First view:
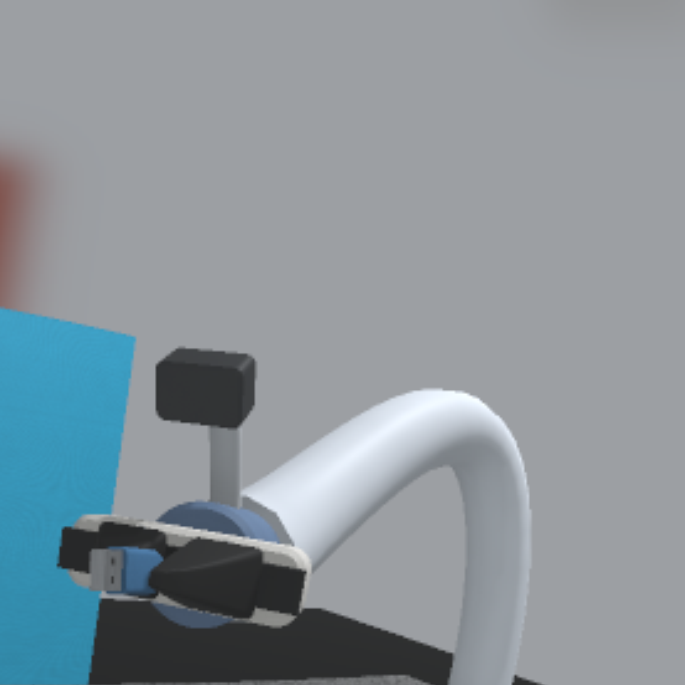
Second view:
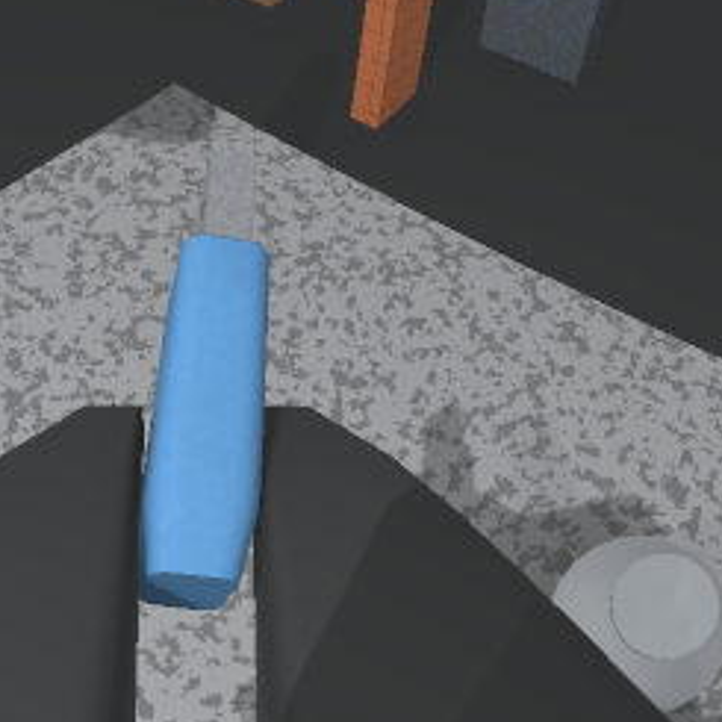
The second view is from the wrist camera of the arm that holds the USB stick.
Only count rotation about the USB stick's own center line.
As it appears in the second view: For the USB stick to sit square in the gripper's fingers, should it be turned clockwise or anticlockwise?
Anticlockwise
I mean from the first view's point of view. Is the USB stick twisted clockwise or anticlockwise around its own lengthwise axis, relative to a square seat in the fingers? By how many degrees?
Anticlockwise, 9°
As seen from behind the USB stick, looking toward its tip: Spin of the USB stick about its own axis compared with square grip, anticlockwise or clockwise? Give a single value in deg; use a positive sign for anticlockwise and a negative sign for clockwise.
-9
